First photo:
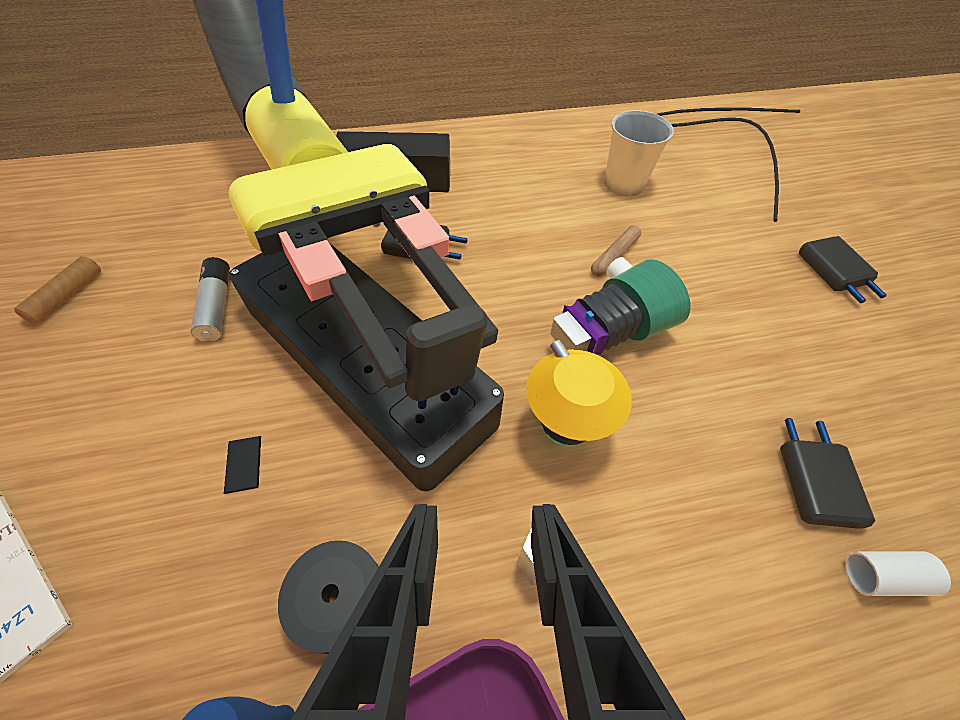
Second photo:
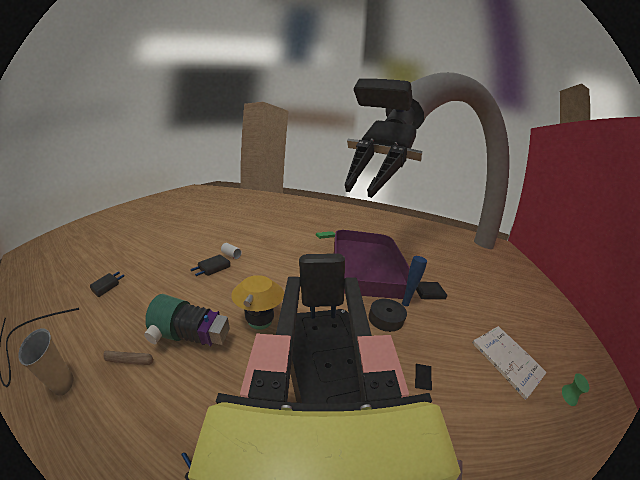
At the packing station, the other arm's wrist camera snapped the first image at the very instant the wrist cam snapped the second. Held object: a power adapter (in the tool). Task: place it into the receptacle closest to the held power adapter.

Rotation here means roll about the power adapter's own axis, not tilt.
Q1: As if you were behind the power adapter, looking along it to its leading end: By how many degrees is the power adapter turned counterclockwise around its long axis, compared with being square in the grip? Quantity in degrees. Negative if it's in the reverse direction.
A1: 0

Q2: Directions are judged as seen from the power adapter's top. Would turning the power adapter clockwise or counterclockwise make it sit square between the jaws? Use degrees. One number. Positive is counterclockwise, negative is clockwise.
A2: 0
